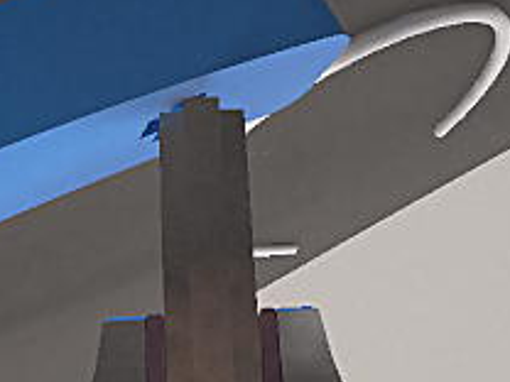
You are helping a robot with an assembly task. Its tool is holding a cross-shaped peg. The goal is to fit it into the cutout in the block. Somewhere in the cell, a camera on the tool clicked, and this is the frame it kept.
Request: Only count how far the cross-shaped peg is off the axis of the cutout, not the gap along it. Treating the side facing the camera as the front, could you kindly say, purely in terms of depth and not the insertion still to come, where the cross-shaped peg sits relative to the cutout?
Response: In front of it

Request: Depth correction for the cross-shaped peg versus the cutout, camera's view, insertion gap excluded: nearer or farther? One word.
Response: farther

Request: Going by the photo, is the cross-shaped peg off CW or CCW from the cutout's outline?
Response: It's off 20° CCW.

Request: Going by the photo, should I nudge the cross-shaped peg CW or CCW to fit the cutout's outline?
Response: Nudge it 20° CW.

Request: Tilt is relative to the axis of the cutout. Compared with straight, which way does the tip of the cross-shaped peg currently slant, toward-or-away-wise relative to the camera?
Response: Away from the camera

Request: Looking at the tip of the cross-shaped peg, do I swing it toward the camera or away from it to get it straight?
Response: Toward

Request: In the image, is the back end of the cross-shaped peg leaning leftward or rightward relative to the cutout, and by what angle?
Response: Leftward, 23°

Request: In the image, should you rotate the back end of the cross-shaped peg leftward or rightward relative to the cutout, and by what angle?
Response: Rightward, 23°

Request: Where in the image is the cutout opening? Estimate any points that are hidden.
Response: (178, 117)

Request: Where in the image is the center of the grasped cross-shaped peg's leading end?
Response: (202, 119)

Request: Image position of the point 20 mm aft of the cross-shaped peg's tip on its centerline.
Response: (207, 245)

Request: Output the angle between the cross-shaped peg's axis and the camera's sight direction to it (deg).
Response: 58

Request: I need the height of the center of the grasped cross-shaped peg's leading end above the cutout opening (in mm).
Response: 4.6

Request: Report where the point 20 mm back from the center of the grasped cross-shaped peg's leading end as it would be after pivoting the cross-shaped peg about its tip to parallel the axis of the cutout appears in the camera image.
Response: (270, 236)

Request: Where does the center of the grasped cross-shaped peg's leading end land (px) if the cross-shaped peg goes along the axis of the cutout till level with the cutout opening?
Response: (187, 93)
